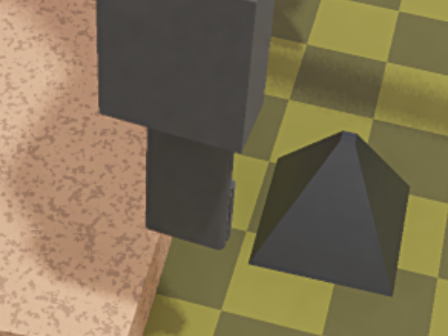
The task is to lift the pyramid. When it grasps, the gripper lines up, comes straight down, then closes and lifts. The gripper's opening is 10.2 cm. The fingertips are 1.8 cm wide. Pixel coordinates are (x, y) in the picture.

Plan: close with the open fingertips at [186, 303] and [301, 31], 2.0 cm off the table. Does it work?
No
